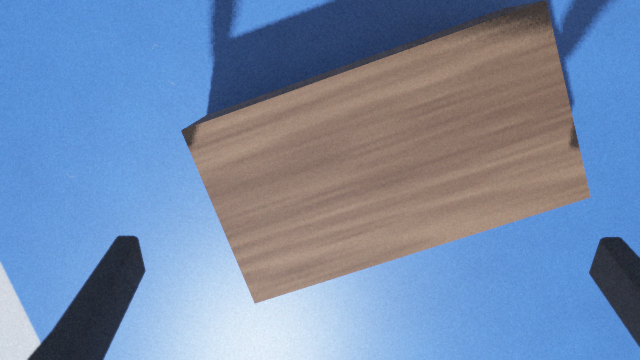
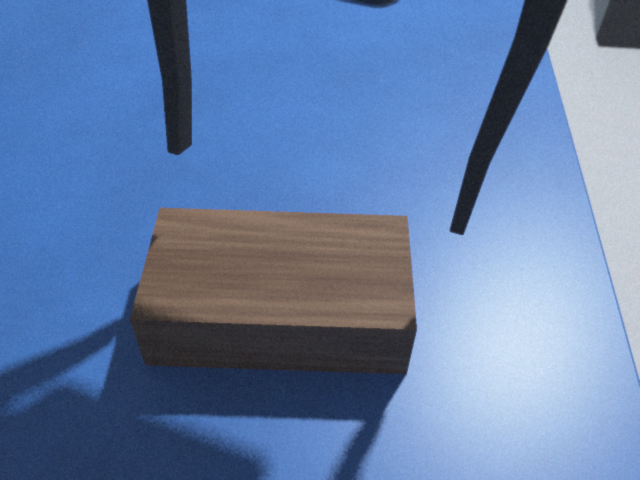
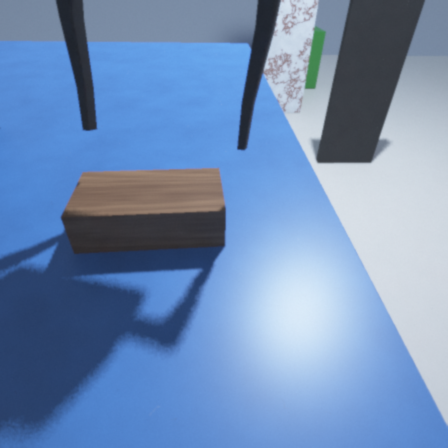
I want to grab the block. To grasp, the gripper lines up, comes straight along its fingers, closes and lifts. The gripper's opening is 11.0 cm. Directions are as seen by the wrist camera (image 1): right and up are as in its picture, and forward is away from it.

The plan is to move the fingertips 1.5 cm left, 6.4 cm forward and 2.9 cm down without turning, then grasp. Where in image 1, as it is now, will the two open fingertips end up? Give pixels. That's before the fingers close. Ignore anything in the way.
(160, 309) and (459, 310)

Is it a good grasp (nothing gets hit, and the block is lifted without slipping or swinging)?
No.
